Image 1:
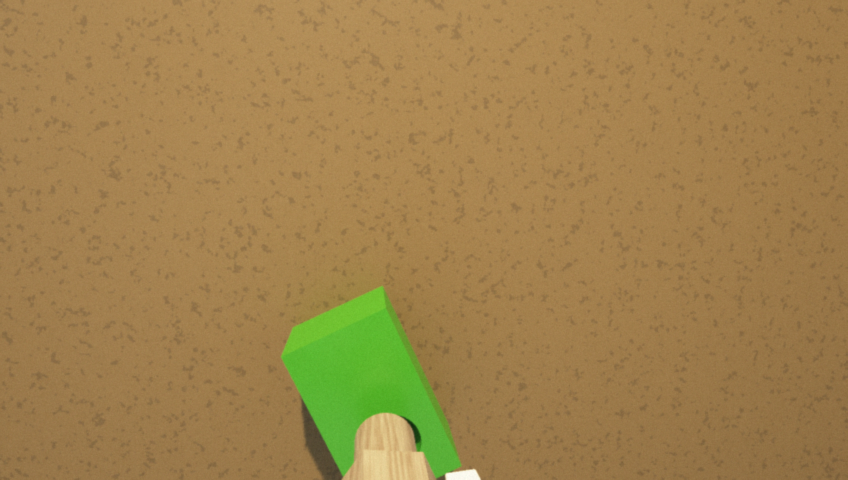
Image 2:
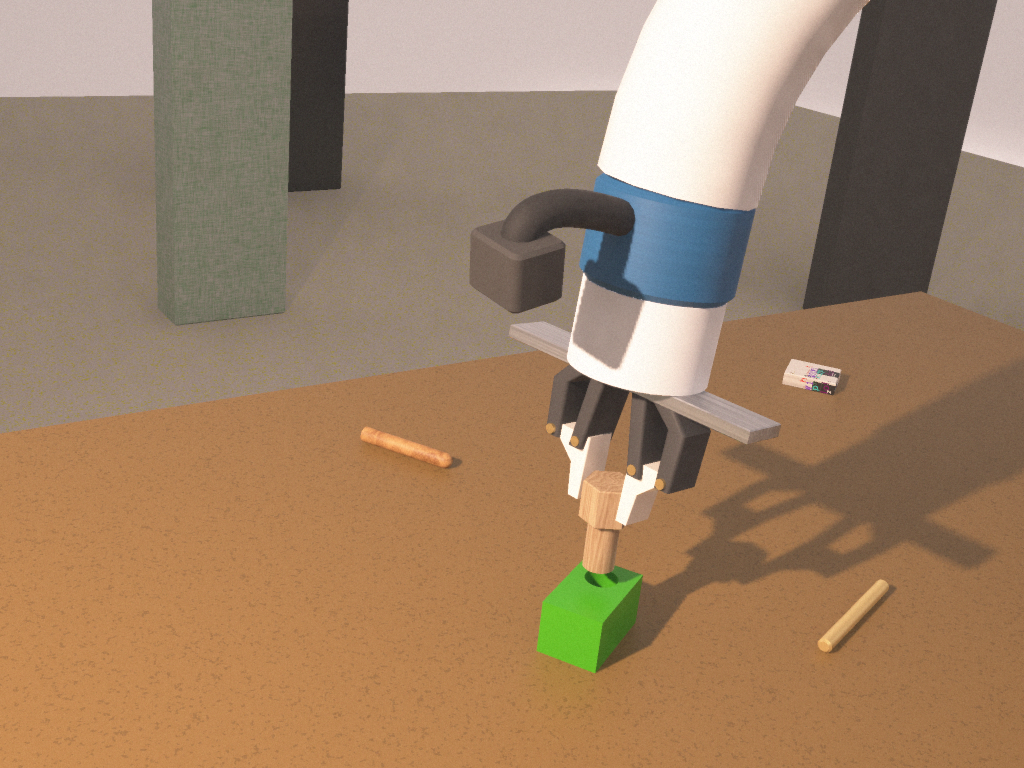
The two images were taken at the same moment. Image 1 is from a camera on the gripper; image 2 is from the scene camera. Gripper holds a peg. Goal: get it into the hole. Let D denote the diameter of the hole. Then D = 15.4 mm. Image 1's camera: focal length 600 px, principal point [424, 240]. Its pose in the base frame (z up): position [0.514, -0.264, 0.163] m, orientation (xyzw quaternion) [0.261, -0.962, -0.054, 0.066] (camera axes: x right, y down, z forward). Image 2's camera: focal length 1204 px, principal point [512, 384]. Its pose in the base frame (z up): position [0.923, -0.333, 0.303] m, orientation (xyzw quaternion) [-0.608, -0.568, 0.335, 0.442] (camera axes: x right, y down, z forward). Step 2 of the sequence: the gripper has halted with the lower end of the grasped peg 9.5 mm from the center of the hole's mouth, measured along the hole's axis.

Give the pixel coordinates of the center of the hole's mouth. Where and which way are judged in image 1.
[391, 443]
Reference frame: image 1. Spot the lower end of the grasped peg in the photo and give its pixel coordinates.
[384, 441]
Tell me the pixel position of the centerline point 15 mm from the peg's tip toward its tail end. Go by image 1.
[387, 474]
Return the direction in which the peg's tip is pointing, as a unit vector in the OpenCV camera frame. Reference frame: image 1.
[-0.10, -0.14, 0.99]
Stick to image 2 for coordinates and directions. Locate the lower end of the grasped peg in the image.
[598, 565]
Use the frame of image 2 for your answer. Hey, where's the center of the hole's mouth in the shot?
[601, 578]
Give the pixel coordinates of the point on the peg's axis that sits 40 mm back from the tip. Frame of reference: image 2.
[609, 485]
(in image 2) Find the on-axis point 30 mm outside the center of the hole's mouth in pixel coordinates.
[609, 519]
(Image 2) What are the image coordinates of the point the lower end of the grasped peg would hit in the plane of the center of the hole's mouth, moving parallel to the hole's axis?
[595, 583]
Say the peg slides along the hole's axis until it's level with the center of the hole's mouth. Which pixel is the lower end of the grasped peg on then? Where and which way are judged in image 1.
[383, 423]
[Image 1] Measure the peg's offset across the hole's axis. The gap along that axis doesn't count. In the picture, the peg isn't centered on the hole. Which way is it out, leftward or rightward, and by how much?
Leftward, 1.6 mm
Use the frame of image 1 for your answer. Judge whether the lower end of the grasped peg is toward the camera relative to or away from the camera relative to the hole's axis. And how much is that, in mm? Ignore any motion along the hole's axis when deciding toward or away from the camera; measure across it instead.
Toward, 5.5 mm
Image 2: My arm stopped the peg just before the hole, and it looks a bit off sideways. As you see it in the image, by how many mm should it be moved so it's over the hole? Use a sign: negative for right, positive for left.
-2.3 mm
